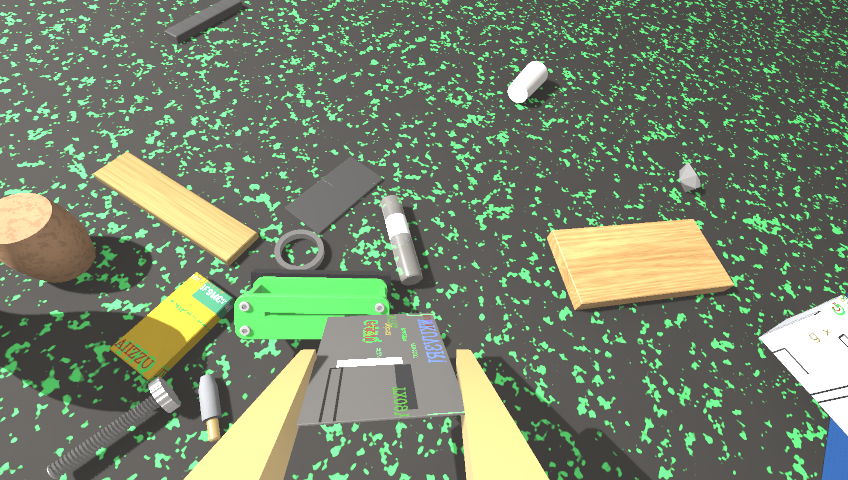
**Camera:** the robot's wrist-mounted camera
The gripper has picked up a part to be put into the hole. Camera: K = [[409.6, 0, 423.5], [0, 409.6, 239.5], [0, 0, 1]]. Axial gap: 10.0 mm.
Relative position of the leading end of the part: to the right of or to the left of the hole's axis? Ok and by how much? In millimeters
32.1 mm right

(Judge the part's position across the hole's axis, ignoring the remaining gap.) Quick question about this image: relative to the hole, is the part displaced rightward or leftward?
It's displaced rightward.

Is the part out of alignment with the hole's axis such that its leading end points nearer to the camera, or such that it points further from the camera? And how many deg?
2 deg nearer

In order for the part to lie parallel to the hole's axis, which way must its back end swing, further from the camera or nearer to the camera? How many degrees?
2 deg nearer

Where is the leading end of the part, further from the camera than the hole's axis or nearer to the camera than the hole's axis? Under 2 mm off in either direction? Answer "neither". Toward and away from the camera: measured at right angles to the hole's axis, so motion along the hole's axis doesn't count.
nearer

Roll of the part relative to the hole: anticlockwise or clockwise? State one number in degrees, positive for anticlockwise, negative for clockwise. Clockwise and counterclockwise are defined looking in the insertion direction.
3

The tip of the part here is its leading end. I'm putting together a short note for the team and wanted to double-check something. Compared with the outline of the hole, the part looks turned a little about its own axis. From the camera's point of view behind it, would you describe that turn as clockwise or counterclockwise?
Counterclockwise
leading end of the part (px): (380, 315)
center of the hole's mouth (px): (318, 314)
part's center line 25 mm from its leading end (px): (381, 336)
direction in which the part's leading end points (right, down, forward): [-0.12, -0.20, 0.97]
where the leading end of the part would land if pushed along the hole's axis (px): (380, 309)
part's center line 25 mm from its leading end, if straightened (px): (382, 334)
